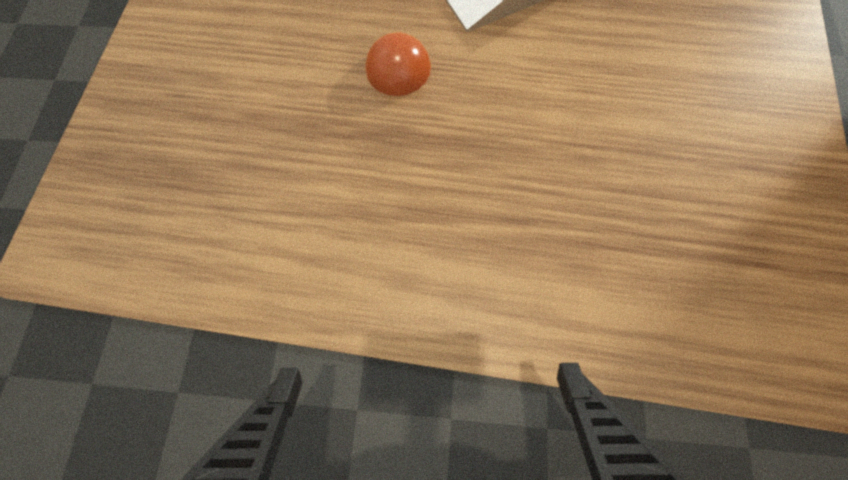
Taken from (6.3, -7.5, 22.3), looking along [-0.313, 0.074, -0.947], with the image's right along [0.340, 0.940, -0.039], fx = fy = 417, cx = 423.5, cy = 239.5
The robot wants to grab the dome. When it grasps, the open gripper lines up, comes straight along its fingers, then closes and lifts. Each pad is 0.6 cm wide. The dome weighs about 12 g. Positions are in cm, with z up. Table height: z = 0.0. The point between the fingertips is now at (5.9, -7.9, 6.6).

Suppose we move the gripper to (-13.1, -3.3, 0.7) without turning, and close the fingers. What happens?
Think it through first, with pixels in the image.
Open fingertips: (326, 61) and (468, 55)
Their height above the table: 0.7 cm
Way in: clear.
The fingers overlap it by 1.9 cm from their tips.
Width at the pads: 4.1 cm
Once gripped, the pads press on it about 15° from head-on.
Weight: about 12 g
Center of mass: (397, 59)
The pads can hold that.
Answer: It's held firmly, and lifts cleanly.

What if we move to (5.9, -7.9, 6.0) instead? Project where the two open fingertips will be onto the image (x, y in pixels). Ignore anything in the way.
(306, 375) and (553, 370)

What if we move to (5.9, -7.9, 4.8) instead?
(315, 375) and (545, 371)
